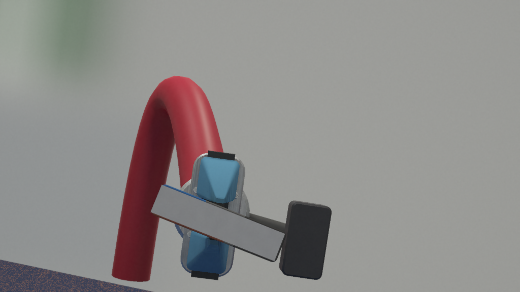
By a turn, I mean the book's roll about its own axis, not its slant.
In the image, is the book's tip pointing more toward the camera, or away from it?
Toward

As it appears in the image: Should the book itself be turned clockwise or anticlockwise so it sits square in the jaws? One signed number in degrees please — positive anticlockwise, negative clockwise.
14
